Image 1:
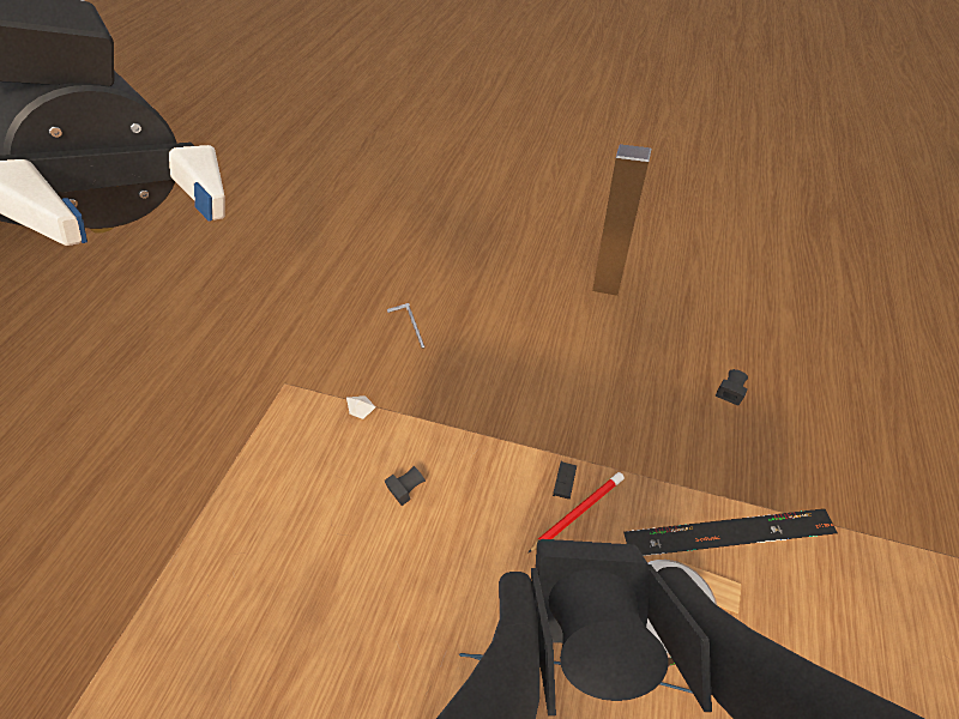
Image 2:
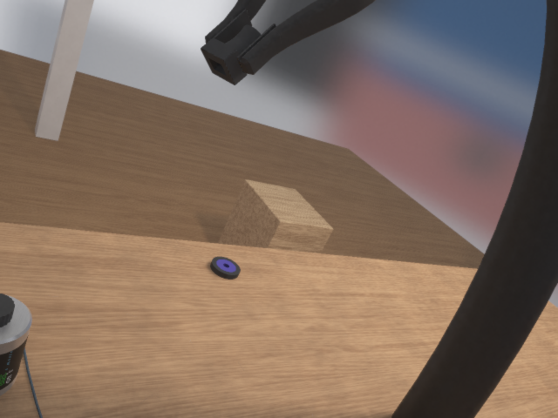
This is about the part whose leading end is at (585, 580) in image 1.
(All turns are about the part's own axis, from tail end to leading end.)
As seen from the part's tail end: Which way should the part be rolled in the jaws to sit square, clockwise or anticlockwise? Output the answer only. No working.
anticlockwise
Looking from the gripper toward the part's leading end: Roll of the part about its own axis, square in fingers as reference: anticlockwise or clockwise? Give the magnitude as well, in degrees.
clockwise, 5°
